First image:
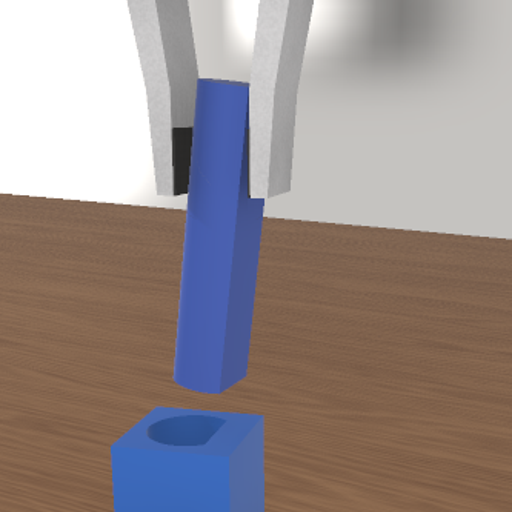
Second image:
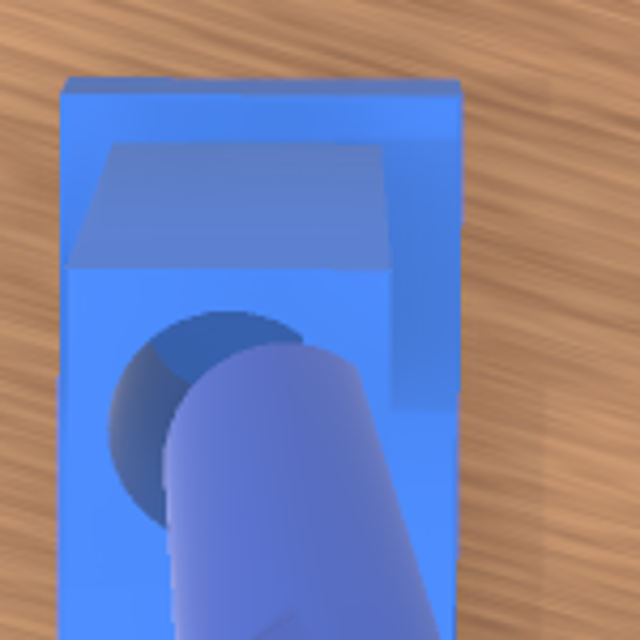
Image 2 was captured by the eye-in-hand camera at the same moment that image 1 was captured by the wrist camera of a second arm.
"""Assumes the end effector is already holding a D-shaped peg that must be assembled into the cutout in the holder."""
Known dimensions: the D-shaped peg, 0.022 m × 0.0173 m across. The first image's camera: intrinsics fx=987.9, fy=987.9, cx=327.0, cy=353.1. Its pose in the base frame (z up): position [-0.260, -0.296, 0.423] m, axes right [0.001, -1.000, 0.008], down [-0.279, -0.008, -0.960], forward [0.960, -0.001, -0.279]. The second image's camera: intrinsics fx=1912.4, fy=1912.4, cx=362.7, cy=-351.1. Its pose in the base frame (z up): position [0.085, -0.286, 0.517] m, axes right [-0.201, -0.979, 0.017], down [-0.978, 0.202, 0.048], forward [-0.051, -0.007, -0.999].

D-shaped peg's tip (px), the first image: (212, 379)
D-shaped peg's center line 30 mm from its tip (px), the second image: (314, 631)
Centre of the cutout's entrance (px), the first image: (190, 429)
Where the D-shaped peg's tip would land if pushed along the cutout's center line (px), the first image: (214, 426)
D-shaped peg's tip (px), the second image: (280, 456)
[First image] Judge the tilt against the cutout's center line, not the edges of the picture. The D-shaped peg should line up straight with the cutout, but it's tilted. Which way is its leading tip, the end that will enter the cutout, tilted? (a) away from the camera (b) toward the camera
a
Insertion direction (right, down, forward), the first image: [-0.01, 0.96, 0.28]
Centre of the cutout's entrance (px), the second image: (227, 428)
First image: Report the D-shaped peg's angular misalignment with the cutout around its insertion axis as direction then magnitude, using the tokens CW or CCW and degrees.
CW 7
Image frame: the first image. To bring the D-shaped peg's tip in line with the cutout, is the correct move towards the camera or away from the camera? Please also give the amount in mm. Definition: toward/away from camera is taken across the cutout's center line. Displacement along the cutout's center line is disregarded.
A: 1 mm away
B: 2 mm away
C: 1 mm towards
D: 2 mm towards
D
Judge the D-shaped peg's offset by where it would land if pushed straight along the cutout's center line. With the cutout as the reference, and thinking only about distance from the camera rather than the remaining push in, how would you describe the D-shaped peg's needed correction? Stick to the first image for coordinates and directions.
Closer to the camera
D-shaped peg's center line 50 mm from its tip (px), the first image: (229, 202)
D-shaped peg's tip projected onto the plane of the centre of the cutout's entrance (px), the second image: (283, 392)
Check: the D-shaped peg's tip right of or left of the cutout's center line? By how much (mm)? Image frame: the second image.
Right, 5 mm
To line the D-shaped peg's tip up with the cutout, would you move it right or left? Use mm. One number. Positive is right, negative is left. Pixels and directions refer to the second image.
-5
